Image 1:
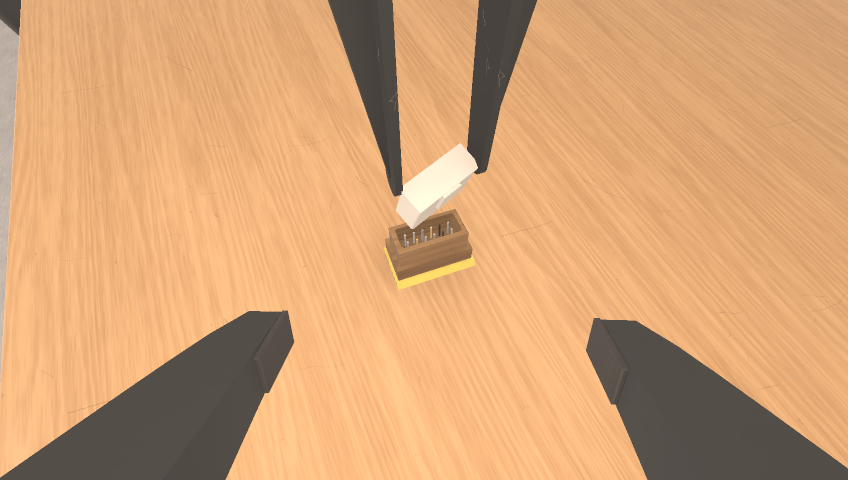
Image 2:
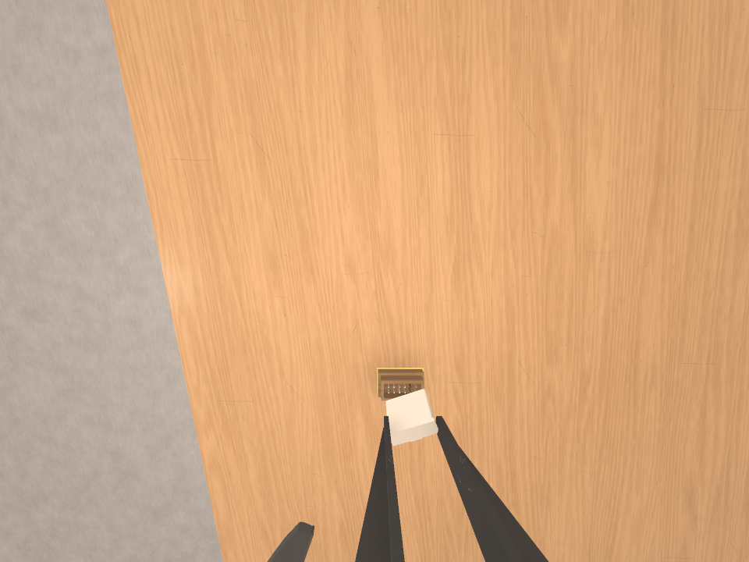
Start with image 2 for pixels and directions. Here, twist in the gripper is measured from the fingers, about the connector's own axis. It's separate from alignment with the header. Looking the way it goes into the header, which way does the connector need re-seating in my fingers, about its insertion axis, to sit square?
Clockwise

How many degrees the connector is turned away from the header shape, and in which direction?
23° counterclockwise

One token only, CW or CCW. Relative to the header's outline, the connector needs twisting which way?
CW

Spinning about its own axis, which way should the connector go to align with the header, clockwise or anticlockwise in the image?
It should go clockwise.

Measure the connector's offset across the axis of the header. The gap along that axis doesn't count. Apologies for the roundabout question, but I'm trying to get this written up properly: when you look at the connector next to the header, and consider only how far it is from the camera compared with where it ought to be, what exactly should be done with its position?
Move it farther from the camera

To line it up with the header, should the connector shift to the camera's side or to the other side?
the other side

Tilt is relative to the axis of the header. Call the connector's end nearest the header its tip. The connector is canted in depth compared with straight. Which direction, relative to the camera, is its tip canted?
Toward the camera

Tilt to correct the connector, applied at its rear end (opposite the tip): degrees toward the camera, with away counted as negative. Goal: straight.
24°

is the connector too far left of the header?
no

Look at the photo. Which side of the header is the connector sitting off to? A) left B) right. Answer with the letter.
B

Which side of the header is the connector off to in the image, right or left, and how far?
Right, 1.5 mm
